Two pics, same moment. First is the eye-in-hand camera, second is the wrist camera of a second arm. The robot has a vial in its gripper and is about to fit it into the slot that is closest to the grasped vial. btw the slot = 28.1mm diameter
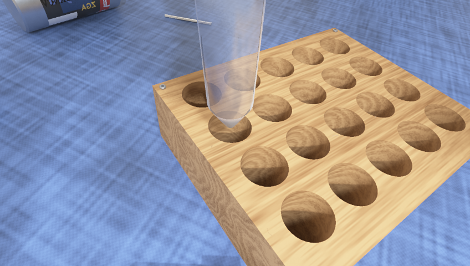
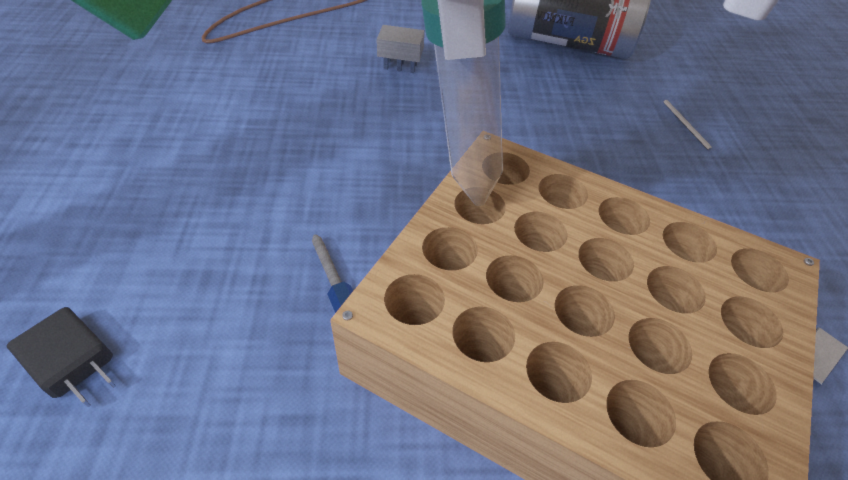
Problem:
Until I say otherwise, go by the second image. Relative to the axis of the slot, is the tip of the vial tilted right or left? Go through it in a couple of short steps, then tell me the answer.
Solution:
Tip at [479, 201]
50 mm back along its center line: [473, 126]
If it were straight, that would be at [493, 125]
The difference has a component of 20.0 px left
At about 2.16 px/mm, that's 20.0 / 2.16 = 9.3 mm
Its rear end leans asin(9.3 / 50) = 11° that way, so its tip points right
Answer: right
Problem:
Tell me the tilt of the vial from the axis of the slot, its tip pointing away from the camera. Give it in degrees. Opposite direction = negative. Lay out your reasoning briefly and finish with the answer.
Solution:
Tip at [479, 201]
50 mm back along its center line: [473, 126]
If it were straight, that would be at [493, 125]
The difference has a component of 2.5 px towards the camera
At about 1.32 px/mm, that's 2.5 / 1.32 = 1.9 mm
Its rear end leans asin(1.9 / 50) = 2° that way, so its tip points away from the camera
Answer: +2
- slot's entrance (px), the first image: [230, 125]
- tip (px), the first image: [230, 123]
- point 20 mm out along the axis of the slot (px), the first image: [232, 102]
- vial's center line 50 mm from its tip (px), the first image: [230, 64]
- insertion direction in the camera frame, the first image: [-0.09, 0.64, 0.76]
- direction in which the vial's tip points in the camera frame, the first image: [0.00, 0.50, 0.86]
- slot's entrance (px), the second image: [480, 205]
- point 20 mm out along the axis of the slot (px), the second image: [485, 177]
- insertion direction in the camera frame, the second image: [-0.06, 0.64, 0.77]
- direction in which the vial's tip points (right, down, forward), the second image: [0.13, 0.63, 0.77]
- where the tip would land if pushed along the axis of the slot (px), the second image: [478, 205]
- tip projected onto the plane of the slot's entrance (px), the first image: [229, 126]
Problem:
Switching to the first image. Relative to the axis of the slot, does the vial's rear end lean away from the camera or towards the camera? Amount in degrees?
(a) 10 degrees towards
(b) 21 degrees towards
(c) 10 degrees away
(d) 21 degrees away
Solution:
a
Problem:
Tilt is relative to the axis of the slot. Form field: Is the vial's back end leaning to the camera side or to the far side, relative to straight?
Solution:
The back end leans 10° to the camera side.
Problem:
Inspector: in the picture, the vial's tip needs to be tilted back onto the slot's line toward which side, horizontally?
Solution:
Left
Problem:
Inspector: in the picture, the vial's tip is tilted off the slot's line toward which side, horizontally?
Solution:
Right
